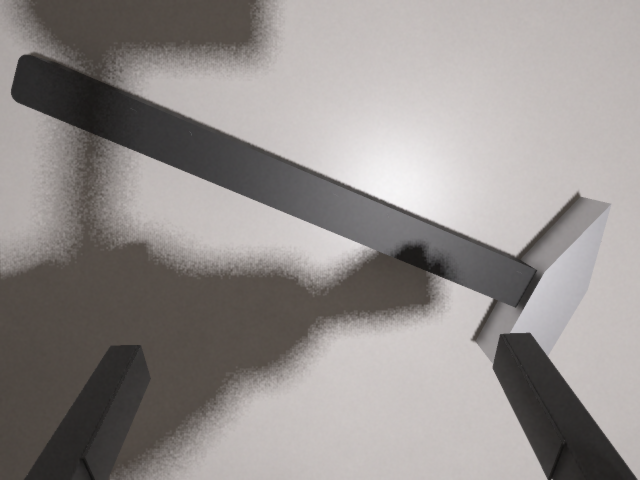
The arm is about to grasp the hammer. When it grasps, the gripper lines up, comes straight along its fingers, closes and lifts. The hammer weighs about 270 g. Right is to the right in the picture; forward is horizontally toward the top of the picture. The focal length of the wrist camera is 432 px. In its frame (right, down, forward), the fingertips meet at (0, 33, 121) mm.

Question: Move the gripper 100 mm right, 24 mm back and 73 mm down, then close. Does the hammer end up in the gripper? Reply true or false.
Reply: true
